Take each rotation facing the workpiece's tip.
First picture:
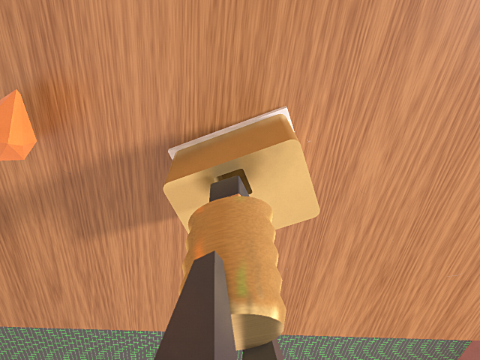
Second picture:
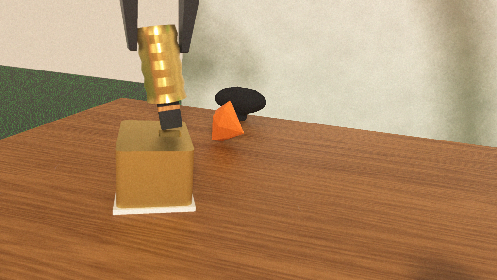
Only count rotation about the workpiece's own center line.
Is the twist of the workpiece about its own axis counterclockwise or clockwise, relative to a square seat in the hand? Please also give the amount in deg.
counterclockwise, 8.9°
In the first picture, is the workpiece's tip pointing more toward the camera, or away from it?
away
